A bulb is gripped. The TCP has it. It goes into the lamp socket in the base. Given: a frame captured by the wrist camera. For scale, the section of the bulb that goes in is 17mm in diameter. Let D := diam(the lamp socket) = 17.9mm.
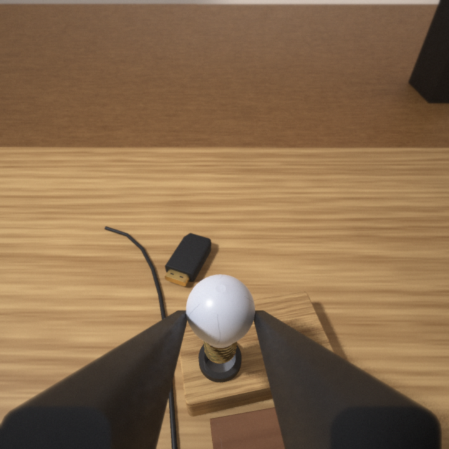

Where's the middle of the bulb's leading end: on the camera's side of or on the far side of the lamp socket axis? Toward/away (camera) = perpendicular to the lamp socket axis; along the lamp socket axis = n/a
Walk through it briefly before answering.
Lower end at (220, 348), lamp socket at (220, 356)
Gap along the axis ≈ 18.0 mm
Pushed straight in, it lands at (220, 363)
Its miss has a component of 6.7 px towards the camera
Scale that way ≈ 1.76 px/mm
Offset = 6.7 / 1.76 = 3.8 mm
=> camera's side
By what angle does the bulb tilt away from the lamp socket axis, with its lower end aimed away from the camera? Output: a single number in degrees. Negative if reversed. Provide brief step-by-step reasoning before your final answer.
If it were straight, the bulb would be seen about 25° from end-on
It's seen about 27° from end-on
Its upper end leans 27 - 25 = 2° away from the camera, so its lower end points towards the camera
=> -2
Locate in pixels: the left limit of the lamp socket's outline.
(204, 356)
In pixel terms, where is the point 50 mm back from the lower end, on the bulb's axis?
(220, 290)
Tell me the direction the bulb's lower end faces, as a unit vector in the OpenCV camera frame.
[0.00, 0.74, 0.68]
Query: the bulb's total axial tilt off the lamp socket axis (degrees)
2 deg
